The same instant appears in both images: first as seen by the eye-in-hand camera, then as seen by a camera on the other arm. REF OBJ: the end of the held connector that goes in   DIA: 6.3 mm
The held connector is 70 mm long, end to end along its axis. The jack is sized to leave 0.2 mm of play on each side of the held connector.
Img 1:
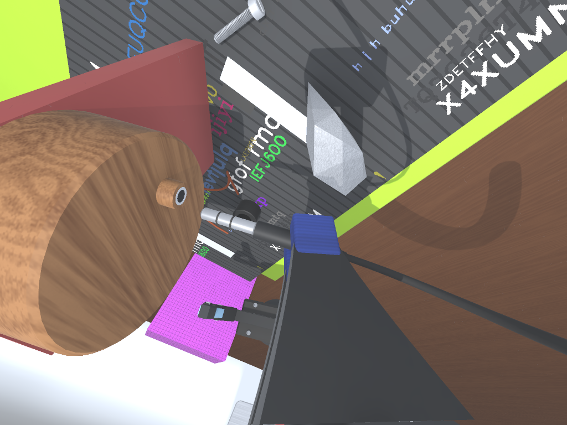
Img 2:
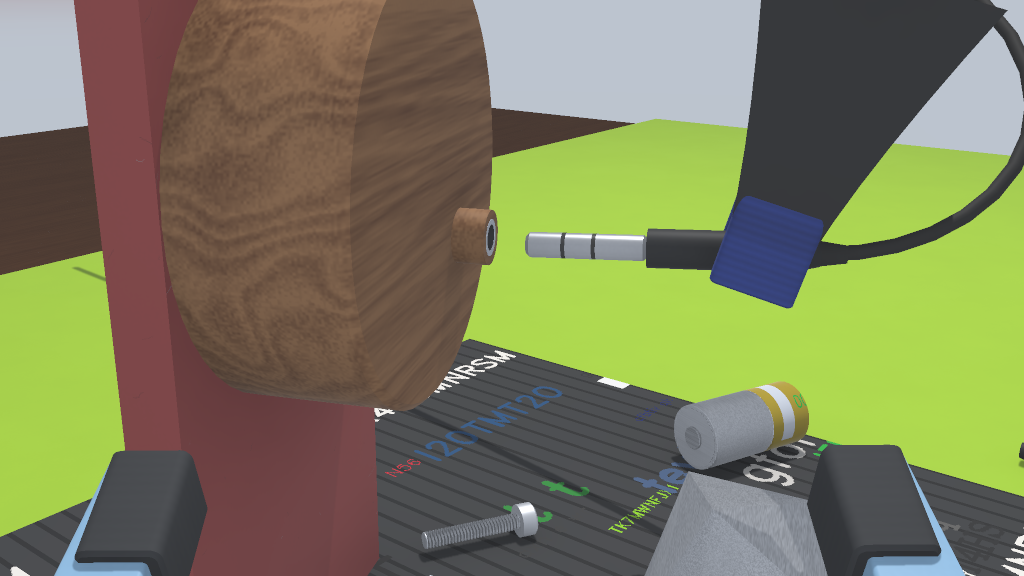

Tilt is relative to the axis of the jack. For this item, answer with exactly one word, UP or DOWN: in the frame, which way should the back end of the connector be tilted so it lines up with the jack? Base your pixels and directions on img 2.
DOWN
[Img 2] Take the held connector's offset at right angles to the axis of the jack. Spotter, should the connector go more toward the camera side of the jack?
No
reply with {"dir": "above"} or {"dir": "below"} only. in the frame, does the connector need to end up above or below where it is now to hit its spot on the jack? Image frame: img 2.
{"dir": "above"}
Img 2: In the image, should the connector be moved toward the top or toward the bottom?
Top
